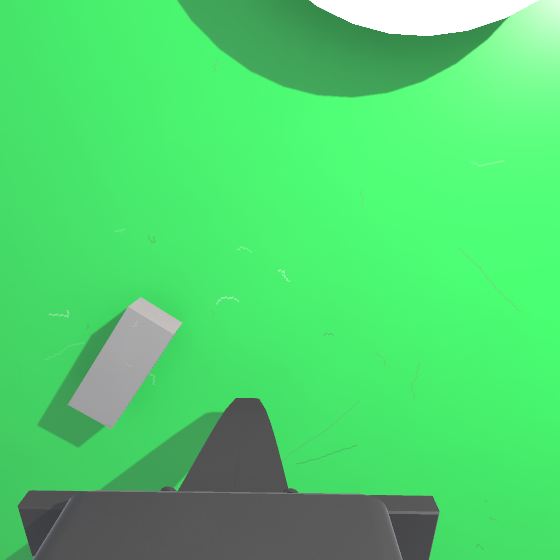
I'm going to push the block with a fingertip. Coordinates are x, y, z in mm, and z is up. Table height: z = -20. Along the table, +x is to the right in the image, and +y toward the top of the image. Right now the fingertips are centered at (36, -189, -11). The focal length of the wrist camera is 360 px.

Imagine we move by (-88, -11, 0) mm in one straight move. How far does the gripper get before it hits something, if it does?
About 49 mm

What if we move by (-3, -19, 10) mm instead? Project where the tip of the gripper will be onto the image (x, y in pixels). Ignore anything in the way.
(240, 455)
